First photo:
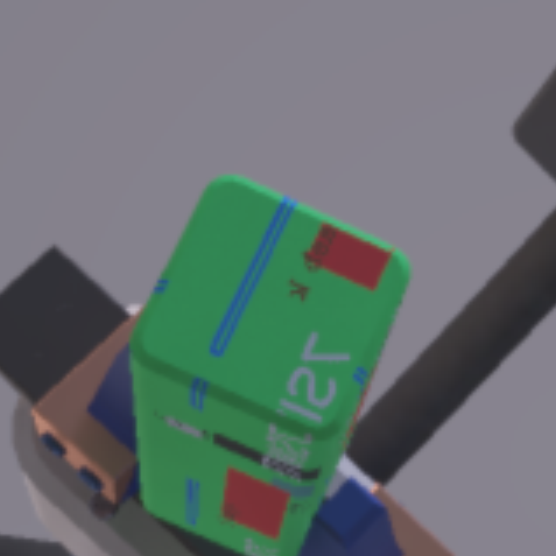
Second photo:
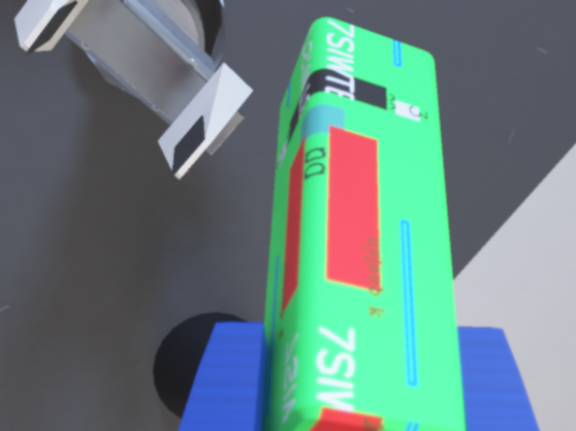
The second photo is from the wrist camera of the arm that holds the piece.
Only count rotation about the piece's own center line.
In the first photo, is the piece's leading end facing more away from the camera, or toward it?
Toward

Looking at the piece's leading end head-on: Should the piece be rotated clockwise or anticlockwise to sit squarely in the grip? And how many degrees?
Clockwise, 20 deg

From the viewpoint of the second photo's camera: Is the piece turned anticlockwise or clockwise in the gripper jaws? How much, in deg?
Clockwise, 20 deg

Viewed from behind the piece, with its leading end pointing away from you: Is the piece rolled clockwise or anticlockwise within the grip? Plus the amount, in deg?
Clockwise, 20 deg
